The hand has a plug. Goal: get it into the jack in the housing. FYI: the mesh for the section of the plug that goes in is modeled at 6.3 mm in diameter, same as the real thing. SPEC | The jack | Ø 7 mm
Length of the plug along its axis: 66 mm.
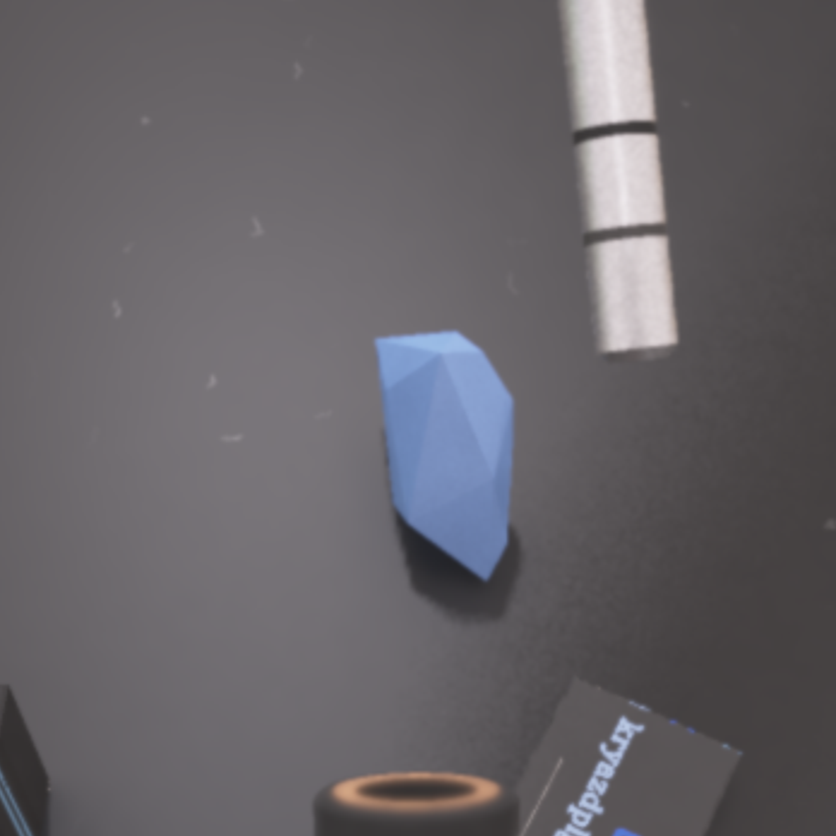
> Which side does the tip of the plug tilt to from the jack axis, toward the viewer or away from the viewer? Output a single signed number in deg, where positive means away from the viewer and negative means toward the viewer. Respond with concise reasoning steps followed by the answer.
If it were straight, the plug would be seen about 94° from end-on
It's seen about 90° from end-on
Its tail end leans 94 - 90 = 4° toward the viewer, so its tip points away from the viewer
=> +4

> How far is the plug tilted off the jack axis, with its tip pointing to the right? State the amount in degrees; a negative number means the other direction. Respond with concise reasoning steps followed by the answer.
Tip at (638, 360)
20 mm back along its center line: (610, 94)
If it were straight, that would be at (639, 96)
The difference has a component of 30.2 px to the left
At about 13.18 px/mm, that's 30.2 / 13.18 = 2.3 mm
Its tail end leans asin(2.3 / 20) = 7° that way, so its tip points to the right
=> +7

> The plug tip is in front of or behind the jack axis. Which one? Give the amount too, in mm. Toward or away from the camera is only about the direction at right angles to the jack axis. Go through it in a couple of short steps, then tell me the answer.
Tip at (638, 360), jack at (416, 790)
Gap along the axis ≈ 26.9 mm
Pushed straight in, it lands at (635, 705)
Its miss has a component of 83.9 px away from the viewer
Scale that way ≈ 2.51 px/mm
Offset = 83.9 / 2.51 = 33.4 mm
=> 33.4 mm behind

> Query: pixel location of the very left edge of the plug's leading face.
(609, 363)

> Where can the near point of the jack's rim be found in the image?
(411, 803)

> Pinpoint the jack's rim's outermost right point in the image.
(478, 790)

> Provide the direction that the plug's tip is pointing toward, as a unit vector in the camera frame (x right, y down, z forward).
[0.12, 0.98, 0.13]
